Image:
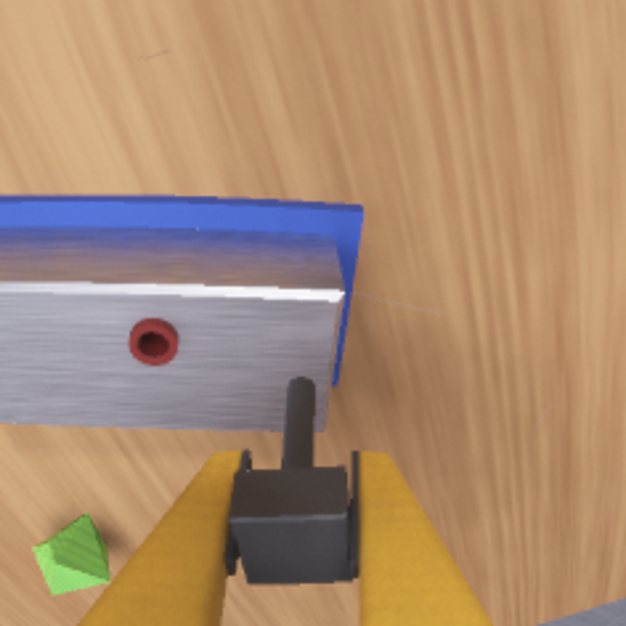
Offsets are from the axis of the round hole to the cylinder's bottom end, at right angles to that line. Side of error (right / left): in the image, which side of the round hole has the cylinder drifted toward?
Right
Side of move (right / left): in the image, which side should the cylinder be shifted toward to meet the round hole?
Left
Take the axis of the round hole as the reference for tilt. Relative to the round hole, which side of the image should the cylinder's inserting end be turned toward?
Left
